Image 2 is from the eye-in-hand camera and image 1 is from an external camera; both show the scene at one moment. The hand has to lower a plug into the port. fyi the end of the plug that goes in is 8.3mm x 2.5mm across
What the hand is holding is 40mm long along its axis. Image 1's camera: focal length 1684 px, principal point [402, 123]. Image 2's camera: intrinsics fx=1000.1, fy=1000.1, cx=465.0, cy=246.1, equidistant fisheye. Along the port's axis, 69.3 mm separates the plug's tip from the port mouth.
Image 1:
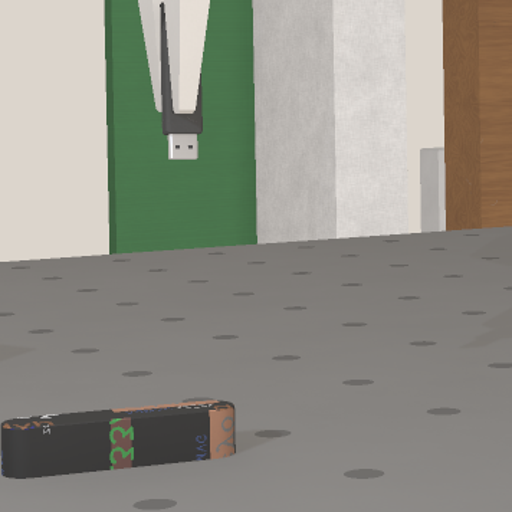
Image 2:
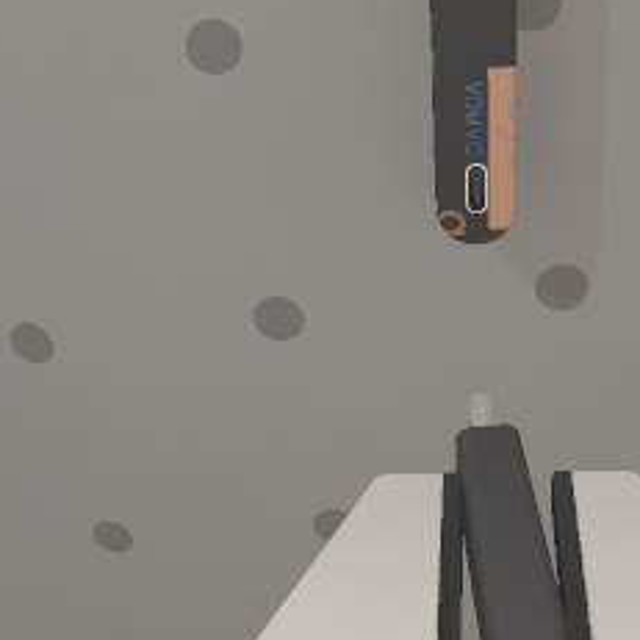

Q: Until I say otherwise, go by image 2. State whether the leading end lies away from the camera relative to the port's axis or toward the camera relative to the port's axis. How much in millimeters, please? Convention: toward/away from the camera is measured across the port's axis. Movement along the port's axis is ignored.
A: 2.0 mm toward
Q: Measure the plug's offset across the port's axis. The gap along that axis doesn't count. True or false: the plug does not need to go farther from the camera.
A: False
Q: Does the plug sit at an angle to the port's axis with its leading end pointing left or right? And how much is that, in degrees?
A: 7° left
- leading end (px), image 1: [183, 159]
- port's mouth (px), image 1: [194, 406]
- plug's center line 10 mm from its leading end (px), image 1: [182, 123]
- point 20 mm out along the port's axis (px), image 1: [193, 335]
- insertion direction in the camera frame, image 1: [0.02, 1.00, 0.03]
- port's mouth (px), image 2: [476, 188]
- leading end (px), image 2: [478, 420]
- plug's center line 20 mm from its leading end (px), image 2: [503, 545]
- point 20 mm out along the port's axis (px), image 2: [477, 240]
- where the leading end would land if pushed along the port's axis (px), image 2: [476, 178]
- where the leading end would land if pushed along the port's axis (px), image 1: [188, 406]
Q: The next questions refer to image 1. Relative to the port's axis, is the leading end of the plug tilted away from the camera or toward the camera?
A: toward
